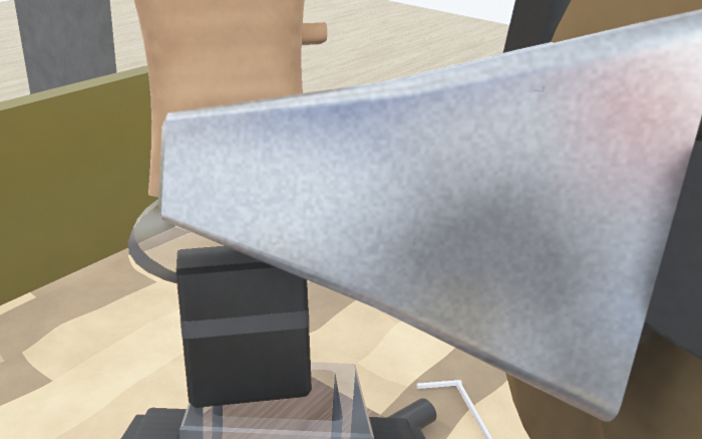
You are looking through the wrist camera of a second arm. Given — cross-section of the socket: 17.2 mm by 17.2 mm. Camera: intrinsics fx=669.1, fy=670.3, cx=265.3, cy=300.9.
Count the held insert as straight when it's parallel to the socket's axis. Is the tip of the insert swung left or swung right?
It's swung right.

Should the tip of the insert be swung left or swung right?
It should be swung left.

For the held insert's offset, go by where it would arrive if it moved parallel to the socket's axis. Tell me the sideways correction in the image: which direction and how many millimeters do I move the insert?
Right, 4.6 mm

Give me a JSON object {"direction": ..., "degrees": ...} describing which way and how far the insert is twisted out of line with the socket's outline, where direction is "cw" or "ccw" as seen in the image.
{"direction": "ccw", "degrees": 8}

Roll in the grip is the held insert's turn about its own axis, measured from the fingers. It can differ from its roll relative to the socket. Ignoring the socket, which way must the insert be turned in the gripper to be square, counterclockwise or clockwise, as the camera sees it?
It must be turned clockwise in the gripper.

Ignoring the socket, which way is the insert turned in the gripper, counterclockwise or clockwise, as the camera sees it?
It's turned counterclockwise in the gripper.

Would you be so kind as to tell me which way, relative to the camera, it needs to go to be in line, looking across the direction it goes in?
Toward the camera

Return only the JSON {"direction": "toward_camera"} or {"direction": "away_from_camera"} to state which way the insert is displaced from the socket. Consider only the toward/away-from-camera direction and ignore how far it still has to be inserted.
{"direction": "away_from_camera"}

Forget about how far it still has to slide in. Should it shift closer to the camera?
Yes
